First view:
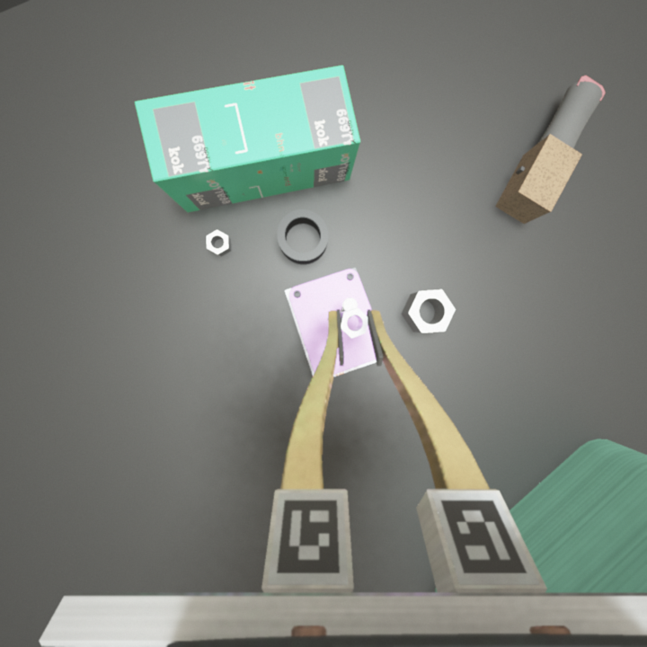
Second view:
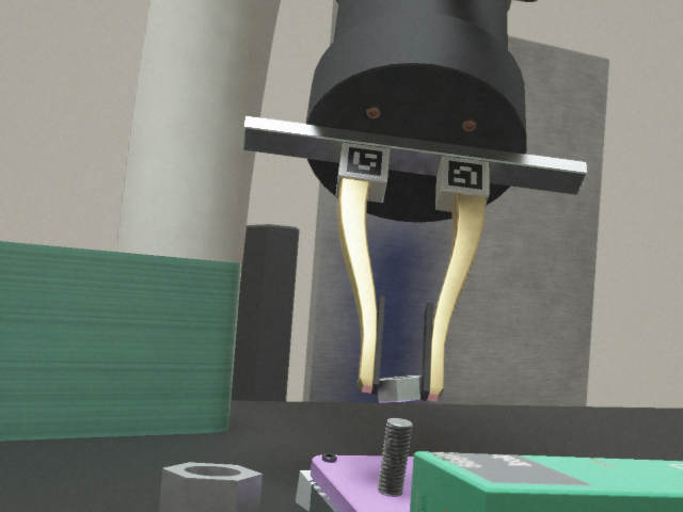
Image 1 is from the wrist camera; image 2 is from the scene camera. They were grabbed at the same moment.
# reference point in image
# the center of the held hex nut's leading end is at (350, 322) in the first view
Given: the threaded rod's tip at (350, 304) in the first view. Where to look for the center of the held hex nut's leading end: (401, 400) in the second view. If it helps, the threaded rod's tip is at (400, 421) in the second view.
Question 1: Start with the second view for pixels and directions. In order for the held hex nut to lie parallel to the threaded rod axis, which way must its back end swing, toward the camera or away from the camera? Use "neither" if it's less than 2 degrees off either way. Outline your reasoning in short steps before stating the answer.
Leading end at (401, 400)
10 mm back along its center line: (398, 367)
If it were straight, that would be at (405, 368)
The difference has a component of 1.2 px away from the camera
At about 0.73 px/mm, that's 1.2 / 0.73 = 1.6 mm
Its back end leans asin(1.6 / 10) = 9° that way, so its leading end points toward the camera
Final answer: toward

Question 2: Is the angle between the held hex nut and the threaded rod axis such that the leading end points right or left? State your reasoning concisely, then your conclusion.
Leading end at (401, 400)
10 mm back along its center line: (398, 367)
If it were straight, that would be at (405, 368)
The difference has a component of 7.6 px left
At about 3.28 px/mm, that's 7.6 / 3.28 = 2.3 mm
Its back end leans asin(2.3 / 10) = 13° that way, so its leading end points right
Final answer: right

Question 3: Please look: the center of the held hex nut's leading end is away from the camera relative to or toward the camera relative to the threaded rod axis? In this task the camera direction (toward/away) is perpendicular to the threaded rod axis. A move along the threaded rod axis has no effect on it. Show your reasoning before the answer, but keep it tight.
The second view: leading end at (401, 400), threaded rod at (400, 421)
The first view: leading end at (350, 322), threaded rod at (350, 304)
Let g be the gap along the axis, d the offset away from the second view's camera, and s the offset to the right in the second view
s ≈ -0.6 mm
In the second view it looks 6.5 mm out along the axis: 0.96 g + 0.27 d = 6.5
In the first view it looks -8.3 mm out along the axis: 0.25 g - 0.92 d - 0.31 s = -8.3
Solving: g = 3.9 mm, d = 10.3 mm
Final answer: away
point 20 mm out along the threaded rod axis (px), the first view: (354, 294)
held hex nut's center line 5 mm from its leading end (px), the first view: (353, 322)
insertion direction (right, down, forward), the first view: [0.00, 0.16, 0.99]
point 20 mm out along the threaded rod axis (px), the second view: (409, 356)
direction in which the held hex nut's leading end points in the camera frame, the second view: [0.08, 0.99, -0.07]
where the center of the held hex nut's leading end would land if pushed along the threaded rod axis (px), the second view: (399, 412)
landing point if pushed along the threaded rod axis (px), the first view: (349, 323)
